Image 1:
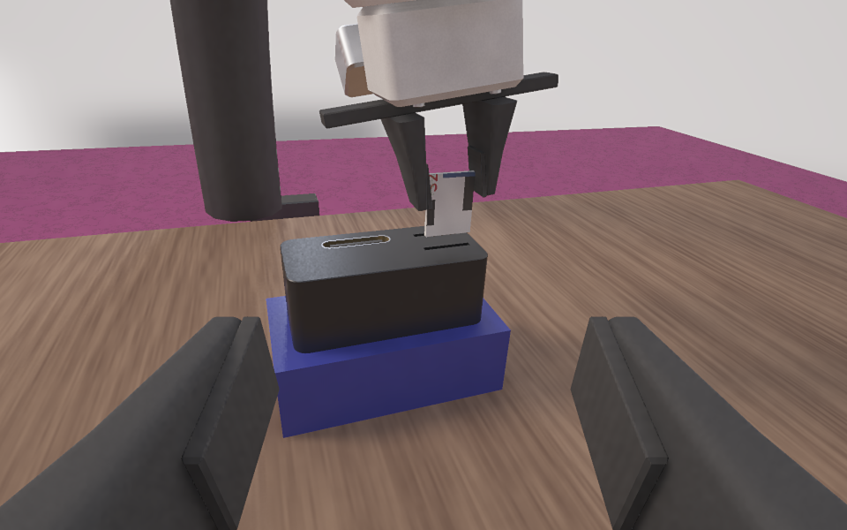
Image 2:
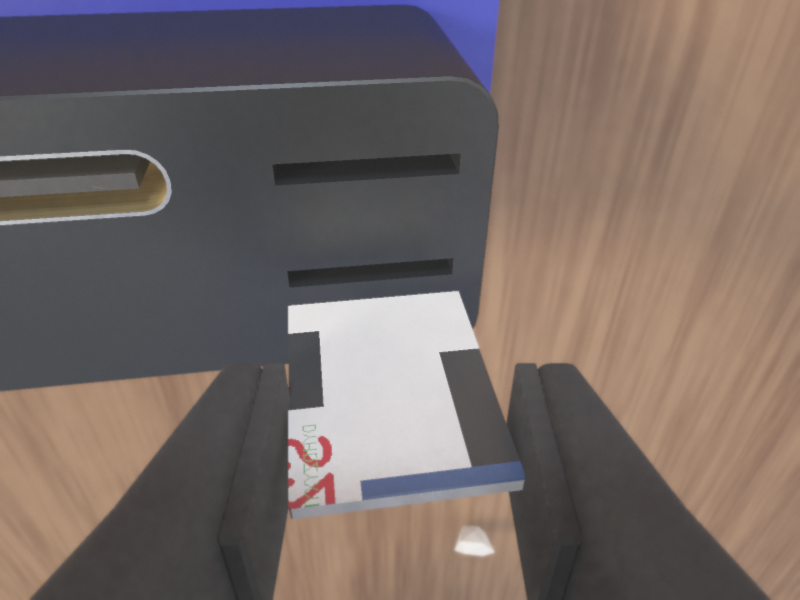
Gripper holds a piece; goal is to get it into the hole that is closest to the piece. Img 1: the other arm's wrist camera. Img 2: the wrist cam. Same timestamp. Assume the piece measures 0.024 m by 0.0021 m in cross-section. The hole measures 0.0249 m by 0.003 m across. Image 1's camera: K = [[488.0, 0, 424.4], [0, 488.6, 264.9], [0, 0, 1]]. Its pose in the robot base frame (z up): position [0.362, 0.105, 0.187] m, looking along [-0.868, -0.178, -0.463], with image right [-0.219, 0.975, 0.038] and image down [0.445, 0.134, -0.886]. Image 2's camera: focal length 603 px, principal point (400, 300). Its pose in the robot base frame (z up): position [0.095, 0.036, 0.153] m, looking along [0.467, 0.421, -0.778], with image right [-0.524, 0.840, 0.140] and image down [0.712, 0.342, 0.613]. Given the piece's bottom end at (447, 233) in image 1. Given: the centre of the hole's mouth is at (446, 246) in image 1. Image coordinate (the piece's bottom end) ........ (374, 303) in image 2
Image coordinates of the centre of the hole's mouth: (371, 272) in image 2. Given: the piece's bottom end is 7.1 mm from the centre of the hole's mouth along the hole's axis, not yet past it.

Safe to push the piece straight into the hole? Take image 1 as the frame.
Yes. It's lined up and straight, so slide it straight in.
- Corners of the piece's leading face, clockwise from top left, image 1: (424, 235), (468, 230), (469, 232), (425, 237)
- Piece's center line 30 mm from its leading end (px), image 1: (451, 176)
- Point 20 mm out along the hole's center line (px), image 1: (449, 209)
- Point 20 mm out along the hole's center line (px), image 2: (388, 365)
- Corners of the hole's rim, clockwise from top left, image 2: (287, 271), (453, 258), (452, 274), (289, 287)
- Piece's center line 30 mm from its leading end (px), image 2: (407, 482)
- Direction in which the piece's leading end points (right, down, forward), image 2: [-0.14, -0.61, 0.78]
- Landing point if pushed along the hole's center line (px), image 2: (369, 274)
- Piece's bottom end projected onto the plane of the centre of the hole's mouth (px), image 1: (446, 246)
